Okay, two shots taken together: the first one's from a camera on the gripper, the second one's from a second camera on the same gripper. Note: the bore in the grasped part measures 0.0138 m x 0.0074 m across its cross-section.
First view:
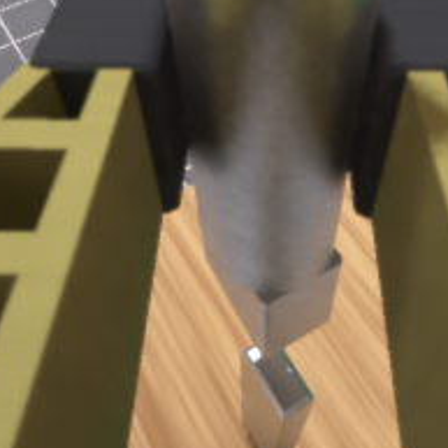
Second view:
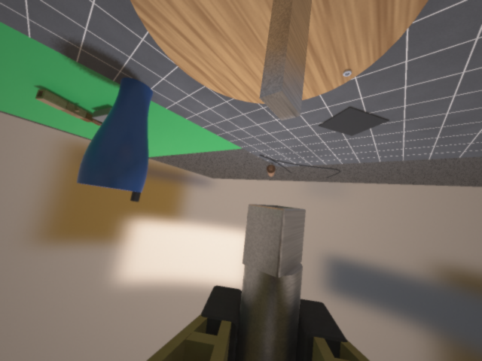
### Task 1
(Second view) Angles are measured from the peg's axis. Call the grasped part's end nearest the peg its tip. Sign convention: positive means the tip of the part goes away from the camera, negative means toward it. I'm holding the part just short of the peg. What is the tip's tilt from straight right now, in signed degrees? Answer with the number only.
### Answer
-4.4

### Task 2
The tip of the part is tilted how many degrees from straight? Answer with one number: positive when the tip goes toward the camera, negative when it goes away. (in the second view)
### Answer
+4.4°

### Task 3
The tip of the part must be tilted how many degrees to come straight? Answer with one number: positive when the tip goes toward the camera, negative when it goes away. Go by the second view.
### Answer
-4.4°

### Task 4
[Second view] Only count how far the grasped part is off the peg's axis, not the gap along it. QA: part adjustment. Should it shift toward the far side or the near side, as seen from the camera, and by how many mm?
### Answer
Near side, 4 mm

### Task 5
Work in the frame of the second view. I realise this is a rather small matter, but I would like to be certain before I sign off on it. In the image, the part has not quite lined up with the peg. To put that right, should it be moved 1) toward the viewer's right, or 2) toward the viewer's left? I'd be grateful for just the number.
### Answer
2

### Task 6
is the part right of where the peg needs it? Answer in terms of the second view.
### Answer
yes
